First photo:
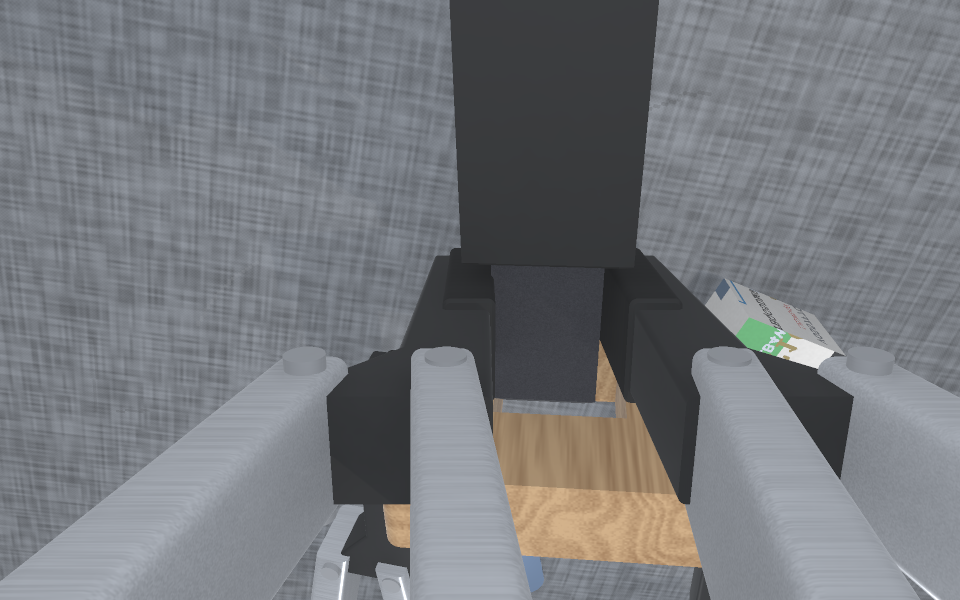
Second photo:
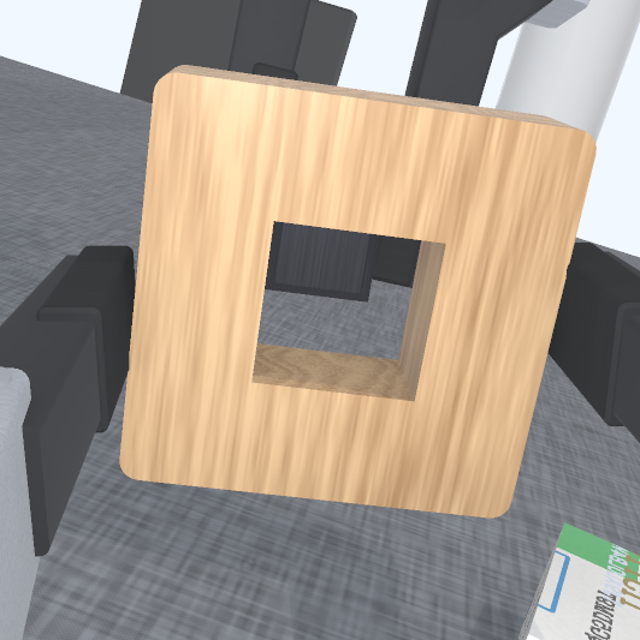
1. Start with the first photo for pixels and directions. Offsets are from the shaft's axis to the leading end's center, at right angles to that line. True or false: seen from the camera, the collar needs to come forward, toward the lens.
True

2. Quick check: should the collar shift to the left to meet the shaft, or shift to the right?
It should shift to the left.
